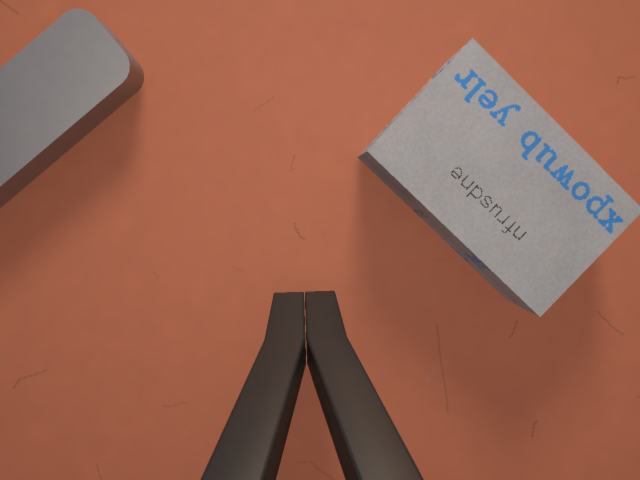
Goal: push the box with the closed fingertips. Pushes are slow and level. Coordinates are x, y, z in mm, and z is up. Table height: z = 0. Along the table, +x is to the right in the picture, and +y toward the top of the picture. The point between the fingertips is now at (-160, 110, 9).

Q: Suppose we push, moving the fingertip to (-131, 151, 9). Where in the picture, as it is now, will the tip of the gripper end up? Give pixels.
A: (411, 152)

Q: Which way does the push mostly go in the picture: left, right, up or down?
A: up

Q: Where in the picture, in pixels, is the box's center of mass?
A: (491, 181)

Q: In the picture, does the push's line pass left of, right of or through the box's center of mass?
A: Left of it

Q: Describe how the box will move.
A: It slides, and turns clockwise by about 25° (seen from above).

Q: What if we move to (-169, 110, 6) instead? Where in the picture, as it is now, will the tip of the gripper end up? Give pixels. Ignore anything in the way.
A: (273, 304)

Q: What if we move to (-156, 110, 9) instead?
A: (318, 306)
